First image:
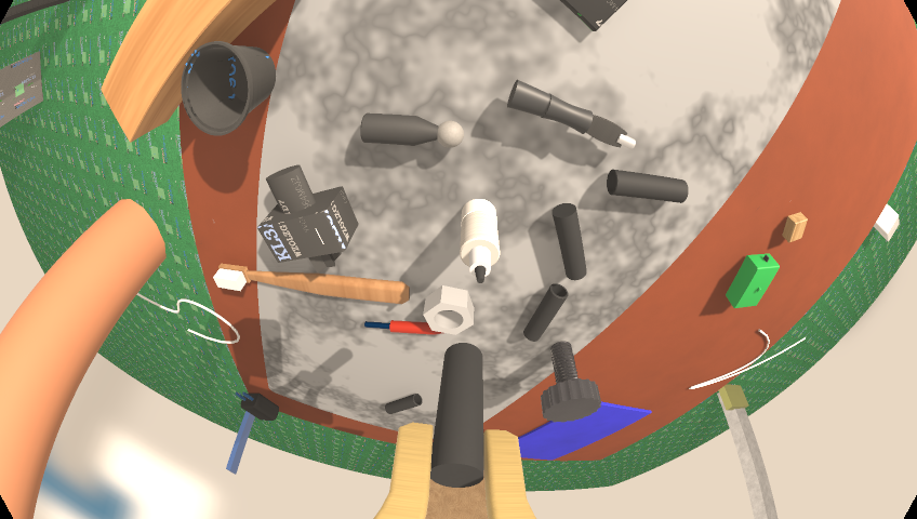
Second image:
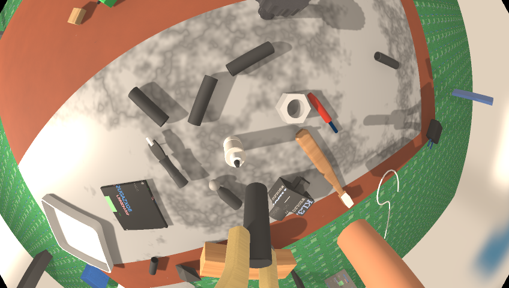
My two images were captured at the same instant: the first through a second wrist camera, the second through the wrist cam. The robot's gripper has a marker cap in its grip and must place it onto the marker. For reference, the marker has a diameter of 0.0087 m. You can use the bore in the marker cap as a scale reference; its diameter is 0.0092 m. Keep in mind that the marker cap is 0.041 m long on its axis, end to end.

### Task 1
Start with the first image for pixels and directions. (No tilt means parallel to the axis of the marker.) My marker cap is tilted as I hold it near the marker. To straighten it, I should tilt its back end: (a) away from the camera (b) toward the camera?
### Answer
a
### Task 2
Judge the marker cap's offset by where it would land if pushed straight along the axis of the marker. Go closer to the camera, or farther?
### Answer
Closer.
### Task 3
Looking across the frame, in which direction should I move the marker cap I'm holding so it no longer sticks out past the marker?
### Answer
To the right.
